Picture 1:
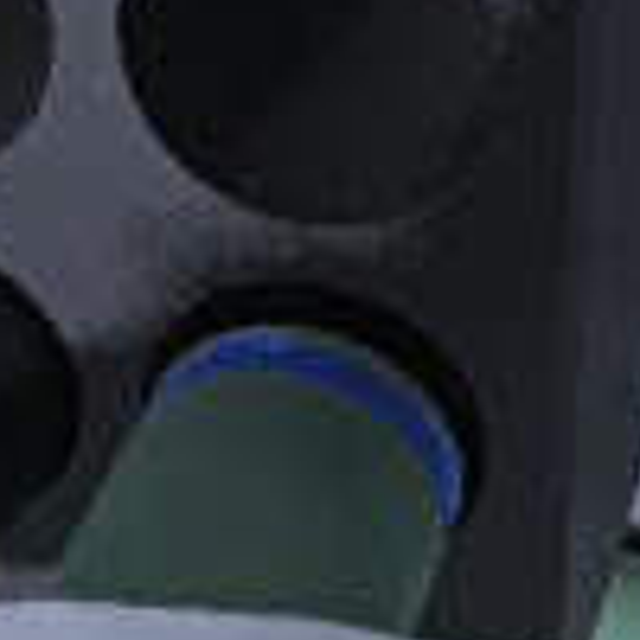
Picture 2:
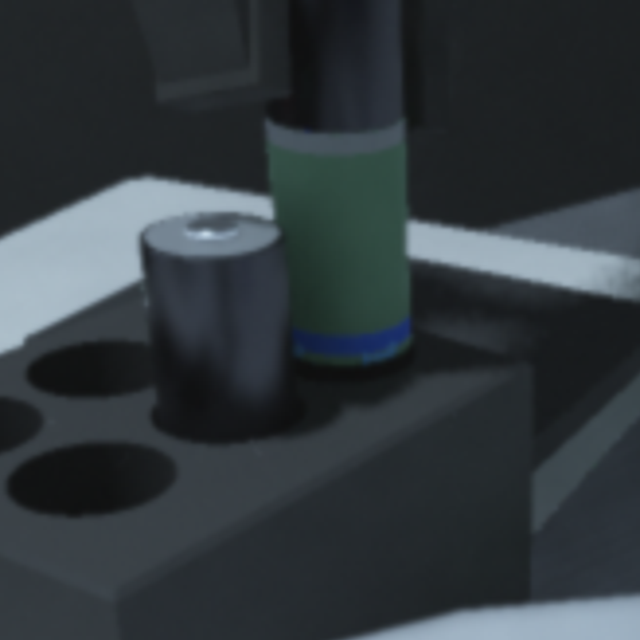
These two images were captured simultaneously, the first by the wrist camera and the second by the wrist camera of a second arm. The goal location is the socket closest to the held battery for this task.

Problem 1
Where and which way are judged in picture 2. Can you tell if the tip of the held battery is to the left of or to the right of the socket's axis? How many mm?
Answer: 0.4 mm right

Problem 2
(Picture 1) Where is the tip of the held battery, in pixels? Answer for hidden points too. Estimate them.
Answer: (302, 460)

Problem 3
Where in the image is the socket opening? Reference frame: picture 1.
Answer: (310, 433)

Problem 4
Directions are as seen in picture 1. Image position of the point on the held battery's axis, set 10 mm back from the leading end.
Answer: (259, 553)

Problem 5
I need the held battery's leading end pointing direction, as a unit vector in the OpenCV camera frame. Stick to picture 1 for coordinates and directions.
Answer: [0.33, -0.61, 0.72]

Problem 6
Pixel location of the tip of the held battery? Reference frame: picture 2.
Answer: (346, 341)

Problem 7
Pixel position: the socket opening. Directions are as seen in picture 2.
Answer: (345, 354)

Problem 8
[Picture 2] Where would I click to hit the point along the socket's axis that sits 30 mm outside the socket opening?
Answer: (335, 176)

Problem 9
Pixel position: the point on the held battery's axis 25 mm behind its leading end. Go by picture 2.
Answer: (339, 192)

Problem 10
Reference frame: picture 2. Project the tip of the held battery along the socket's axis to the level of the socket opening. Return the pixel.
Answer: (347, 355)

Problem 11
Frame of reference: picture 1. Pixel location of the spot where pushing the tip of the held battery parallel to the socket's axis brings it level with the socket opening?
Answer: (312, 438)

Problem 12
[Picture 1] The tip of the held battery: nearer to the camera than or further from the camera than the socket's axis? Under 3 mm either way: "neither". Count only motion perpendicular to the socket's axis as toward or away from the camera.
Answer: neither
